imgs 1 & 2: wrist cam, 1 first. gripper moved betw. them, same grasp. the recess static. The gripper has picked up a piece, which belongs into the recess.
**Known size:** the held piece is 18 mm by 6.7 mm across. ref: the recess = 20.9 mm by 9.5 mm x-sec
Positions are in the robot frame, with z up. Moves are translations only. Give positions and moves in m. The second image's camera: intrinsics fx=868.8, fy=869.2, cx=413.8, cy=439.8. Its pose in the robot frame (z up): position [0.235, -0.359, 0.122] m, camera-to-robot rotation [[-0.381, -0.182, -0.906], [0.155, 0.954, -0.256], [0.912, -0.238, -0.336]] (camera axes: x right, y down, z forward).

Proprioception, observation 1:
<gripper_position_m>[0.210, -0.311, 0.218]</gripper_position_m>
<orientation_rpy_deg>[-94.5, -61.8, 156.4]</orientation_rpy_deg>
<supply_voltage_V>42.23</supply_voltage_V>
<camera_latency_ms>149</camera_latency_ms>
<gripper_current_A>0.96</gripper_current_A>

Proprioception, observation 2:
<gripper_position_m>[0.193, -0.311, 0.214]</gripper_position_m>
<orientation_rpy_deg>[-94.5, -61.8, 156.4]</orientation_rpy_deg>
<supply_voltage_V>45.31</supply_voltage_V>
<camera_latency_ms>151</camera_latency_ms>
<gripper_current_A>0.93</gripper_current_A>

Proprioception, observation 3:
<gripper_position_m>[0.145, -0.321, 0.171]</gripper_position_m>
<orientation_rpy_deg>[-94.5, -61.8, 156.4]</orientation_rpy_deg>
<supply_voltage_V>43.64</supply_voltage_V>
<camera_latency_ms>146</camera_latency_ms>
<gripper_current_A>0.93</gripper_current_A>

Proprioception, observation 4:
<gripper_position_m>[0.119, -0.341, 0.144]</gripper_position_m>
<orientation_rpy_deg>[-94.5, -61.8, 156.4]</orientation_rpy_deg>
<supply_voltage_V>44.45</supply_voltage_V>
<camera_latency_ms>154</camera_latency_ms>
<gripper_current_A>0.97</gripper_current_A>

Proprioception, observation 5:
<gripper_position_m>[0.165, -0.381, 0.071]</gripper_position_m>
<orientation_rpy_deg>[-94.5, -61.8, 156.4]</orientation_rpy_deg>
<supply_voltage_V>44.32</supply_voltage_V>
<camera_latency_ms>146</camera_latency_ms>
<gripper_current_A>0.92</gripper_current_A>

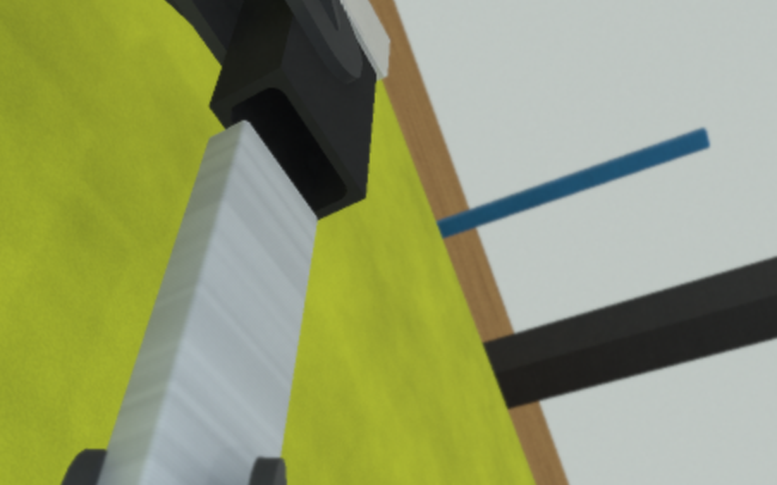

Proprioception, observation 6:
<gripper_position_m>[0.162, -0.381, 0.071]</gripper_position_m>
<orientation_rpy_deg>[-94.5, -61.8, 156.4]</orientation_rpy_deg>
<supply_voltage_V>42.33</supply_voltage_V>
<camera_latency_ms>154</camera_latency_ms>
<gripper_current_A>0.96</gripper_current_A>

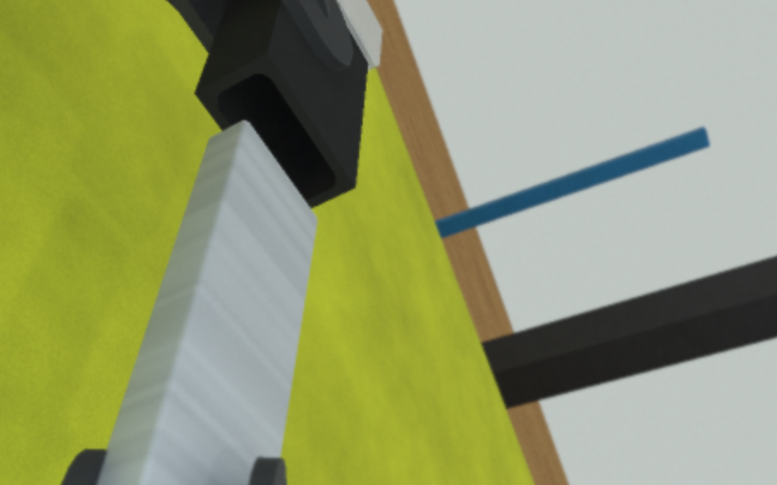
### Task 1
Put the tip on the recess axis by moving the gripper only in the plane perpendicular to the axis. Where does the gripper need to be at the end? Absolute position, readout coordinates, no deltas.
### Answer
[0.161, -0.380, 0.071]

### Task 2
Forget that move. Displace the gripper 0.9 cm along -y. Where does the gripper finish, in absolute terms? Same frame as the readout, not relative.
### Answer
[0.162, -0.390, 0.071]
